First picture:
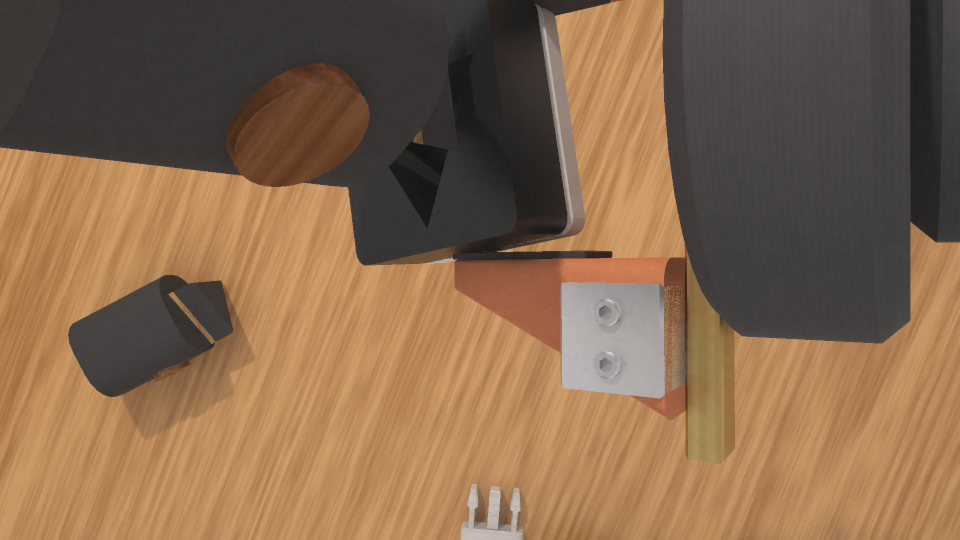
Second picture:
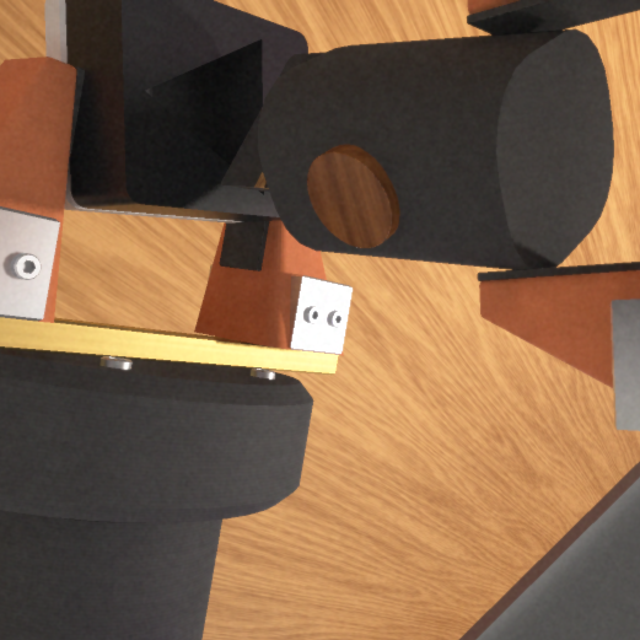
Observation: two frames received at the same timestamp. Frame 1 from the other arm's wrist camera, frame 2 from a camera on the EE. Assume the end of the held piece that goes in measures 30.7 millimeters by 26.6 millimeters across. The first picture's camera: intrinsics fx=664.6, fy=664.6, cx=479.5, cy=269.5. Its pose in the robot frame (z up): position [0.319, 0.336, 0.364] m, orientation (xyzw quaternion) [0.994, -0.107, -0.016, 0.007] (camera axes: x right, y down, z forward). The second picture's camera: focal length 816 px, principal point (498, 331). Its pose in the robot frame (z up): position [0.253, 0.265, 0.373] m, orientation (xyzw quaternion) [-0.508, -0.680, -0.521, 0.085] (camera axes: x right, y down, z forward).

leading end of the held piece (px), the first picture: (406, 74)
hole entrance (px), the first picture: (414, 130)
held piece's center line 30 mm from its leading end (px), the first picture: (255, 21)
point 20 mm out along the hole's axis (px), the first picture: (325, 114)
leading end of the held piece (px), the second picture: (283, 148)
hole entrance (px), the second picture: (227, 109)
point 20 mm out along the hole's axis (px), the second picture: (304, 97)
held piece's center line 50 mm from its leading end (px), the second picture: (504, 150)
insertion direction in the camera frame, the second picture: [-0.86, -0.03, 0.51]
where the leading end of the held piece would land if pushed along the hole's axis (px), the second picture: (254, 151)
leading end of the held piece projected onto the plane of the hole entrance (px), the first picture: (438, 83)

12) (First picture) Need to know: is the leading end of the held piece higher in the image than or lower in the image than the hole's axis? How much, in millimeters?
higher, 9.0 mm

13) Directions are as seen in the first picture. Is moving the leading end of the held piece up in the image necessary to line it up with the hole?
no

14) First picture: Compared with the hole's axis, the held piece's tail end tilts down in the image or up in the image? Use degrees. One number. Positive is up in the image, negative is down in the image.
+2

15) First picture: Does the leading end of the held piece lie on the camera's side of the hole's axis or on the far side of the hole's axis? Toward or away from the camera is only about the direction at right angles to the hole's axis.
camera's side

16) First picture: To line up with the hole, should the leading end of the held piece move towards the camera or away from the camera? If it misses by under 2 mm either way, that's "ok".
away

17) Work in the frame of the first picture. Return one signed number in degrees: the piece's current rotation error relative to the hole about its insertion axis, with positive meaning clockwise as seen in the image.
-29

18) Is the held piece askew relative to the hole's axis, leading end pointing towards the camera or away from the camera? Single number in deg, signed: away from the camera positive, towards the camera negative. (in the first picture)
+5

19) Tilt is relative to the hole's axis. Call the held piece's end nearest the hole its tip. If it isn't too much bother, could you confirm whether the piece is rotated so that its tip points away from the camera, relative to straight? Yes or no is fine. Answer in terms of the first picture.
Yes

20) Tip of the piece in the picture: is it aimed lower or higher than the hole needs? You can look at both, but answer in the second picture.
higher
